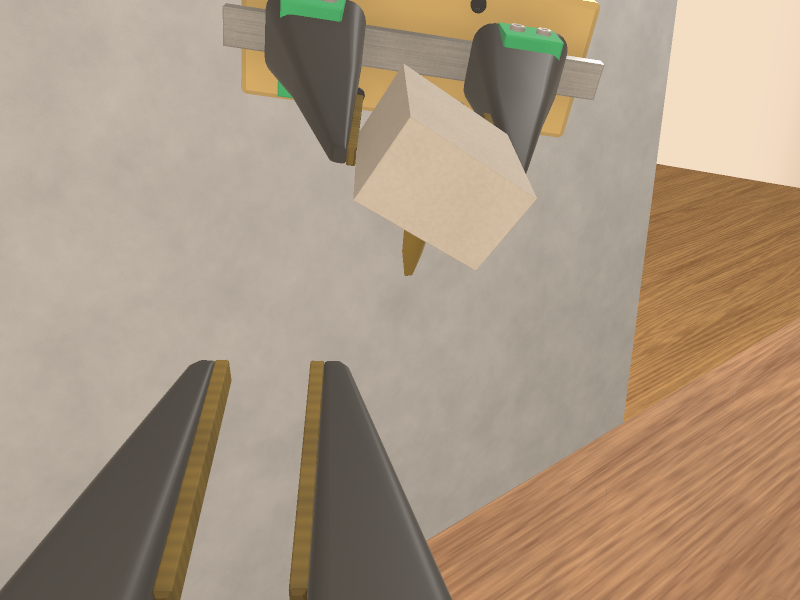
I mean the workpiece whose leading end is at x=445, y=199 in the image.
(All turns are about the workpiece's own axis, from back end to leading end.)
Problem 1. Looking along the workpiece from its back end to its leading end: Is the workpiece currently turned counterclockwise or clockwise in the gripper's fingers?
Counterclockwise
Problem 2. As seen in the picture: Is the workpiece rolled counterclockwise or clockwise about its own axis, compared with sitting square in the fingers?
Clockwise
